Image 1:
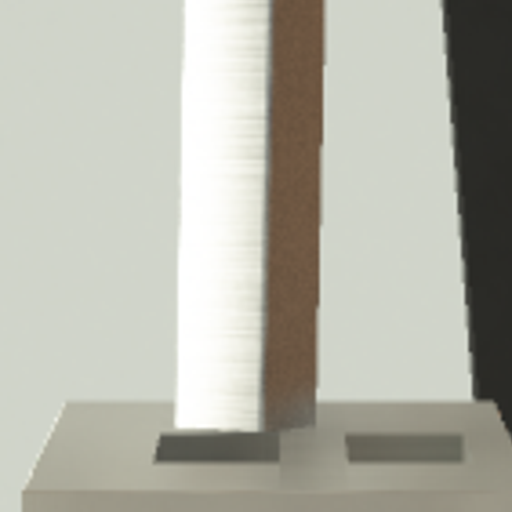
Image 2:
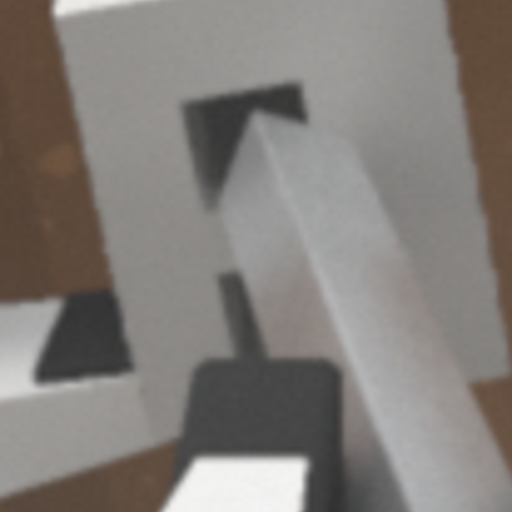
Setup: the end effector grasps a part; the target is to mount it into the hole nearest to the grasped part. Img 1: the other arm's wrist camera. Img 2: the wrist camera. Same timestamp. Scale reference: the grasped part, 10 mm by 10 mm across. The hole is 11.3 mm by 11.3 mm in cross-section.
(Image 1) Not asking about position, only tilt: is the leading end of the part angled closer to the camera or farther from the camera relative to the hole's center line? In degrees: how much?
Closer, 8°

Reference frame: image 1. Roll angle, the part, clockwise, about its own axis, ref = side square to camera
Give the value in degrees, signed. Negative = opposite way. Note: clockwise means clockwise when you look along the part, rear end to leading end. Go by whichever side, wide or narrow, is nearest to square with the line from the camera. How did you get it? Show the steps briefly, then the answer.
Across its leading end, its midline runs from (201, 422) to (292, 429)
Square to the camera, that would run from (192, 424) to (299, 426)
So it's rolled about 32° clockwise
Answer: 32

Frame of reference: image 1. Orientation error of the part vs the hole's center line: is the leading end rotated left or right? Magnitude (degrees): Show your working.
Leading end at (246, 425)
30 mm back along its center line: (253, 105)
If it were straight, that would be at (245, 105)
The difference has a component of 8.3 px right
At about 10.8 px/mm, that's 8.3 / 10.8 = 0.8 mm
Its rear end leans asin(0.8 / 30) = 2° that way, so its leading end points left
Answer: Left, 2°

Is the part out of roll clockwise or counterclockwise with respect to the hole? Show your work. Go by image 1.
Across its leading end, its midline runs from (201, 422) to (292, 429)
Matched to the hole, that would run from (192, 424) to (299, 426)
So it's rolled about 31° clockwise
Answer: Clockwise

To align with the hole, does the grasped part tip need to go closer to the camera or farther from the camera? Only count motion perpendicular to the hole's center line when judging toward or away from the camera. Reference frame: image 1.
Closer

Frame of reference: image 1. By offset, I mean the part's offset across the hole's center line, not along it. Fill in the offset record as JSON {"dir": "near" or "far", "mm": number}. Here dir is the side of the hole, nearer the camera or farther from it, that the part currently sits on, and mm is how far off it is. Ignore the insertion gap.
{"dir": "far", "mm": 2.6}
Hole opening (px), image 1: (218, 447)
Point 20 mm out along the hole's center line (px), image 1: (217, 233)
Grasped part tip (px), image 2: (285, 173)
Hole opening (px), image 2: (251, 147)
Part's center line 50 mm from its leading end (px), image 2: (382, 414)
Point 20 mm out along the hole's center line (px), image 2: (250, 232)
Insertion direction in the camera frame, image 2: [-0.05, -0.28, 0.96]
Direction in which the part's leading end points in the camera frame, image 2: [-0.19, -0.27, 0.94]
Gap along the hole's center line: 1.5 mm
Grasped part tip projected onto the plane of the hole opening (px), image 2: (285, 167)
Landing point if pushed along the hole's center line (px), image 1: (246, 440)
